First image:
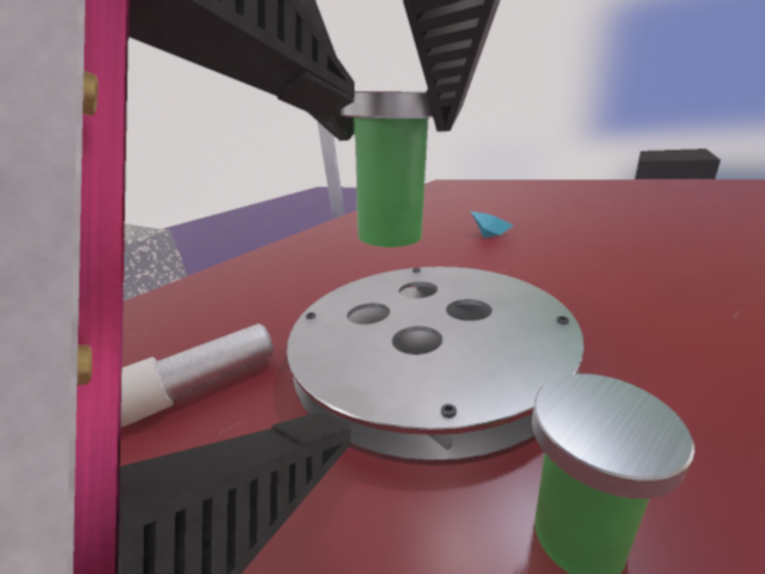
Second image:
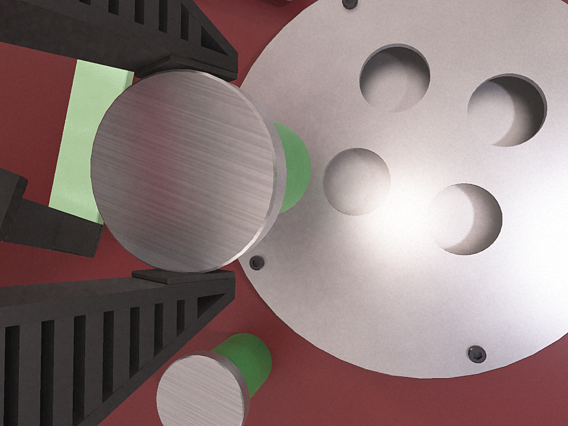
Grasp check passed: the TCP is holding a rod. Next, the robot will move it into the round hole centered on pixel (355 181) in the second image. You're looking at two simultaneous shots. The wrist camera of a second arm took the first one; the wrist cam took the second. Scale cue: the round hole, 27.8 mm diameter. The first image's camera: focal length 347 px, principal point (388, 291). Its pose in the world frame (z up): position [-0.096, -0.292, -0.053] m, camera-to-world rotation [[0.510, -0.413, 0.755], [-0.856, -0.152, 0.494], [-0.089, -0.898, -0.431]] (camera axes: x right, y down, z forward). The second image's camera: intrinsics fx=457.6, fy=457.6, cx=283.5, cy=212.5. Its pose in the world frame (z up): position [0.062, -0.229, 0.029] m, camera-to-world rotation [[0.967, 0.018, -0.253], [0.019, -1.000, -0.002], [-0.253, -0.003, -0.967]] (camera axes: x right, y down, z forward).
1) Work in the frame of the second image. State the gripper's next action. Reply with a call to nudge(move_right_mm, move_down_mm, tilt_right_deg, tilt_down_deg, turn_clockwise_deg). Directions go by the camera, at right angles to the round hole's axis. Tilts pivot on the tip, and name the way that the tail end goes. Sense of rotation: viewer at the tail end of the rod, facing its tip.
nudge(19.2, -0.4, 0, -7, 0)
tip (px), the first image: (389, 235)
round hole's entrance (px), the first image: (417, 339)
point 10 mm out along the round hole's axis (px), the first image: (416, 323)
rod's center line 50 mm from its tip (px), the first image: (391, 99)
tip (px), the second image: (264, 168)
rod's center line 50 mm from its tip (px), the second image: (183, 174)
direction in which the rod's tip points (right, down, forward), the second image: [0.25, -0.11, 0.96]
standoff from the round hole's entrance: 64.1 mm
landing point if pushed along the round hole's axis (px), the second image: (309, 183)
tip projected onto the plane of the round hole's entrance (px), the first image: (401, 359)
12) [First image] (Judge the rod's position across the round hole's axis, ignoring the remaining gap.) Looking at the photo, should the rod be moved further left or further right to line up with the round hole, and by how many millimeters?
Further right, 9.1 mm
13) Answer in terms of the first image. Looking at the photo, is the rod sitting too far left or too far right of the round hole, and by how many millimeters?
Too far left, 9.1 mm
